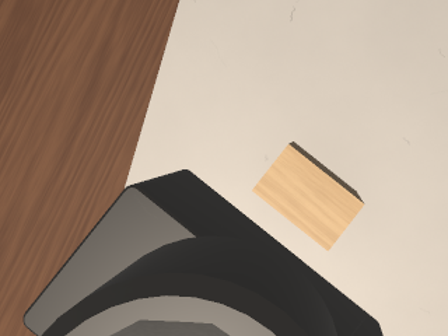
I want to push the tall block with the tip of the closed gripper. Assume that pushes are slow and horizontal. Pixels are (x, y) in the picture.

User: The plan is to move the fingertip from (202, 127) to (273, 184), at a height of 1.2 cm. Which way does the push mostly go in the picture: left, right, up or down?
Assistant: right

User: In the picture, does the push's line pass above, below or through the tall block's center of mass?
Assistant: Below it

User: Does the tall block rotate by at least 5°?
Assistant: Yes
